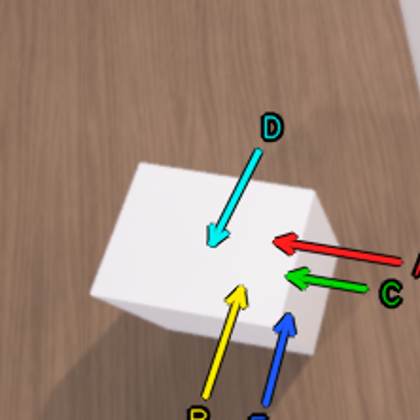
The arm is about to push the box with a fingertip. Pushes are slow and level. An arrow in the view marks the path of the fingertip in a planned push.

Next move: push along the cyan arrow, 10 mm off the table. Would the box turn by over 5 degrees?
Yes.
